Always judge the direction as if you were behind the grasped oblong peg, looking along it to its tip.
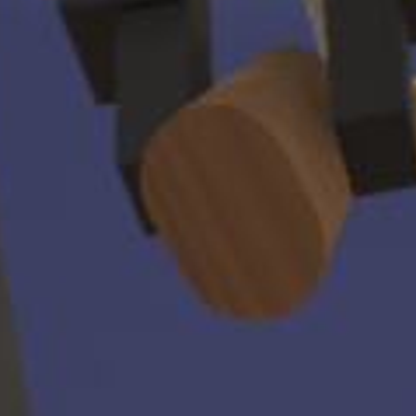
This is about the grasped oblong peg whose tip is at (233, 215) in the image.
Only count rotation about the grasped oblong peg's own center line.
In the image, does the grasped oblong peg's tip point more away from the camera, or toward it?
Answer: Toward
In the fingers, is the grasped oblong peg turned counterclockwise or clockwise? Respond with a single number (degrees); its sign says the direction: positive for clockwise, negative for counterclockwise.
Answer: 17
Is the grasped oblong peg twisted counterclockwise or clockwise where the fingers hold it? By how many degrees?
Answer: Clockwise, 17°
